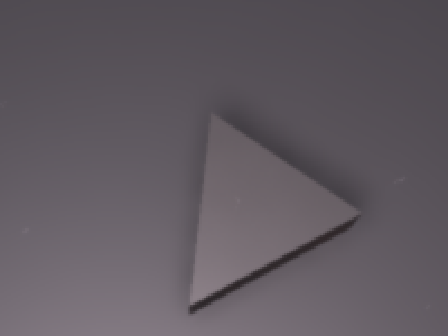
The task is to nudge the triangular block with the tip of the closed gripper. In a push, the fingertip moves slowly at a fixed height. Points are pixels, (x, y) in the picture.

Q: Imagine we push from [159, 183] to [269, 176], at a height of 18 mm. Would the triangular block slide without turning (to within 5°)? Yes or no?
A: No
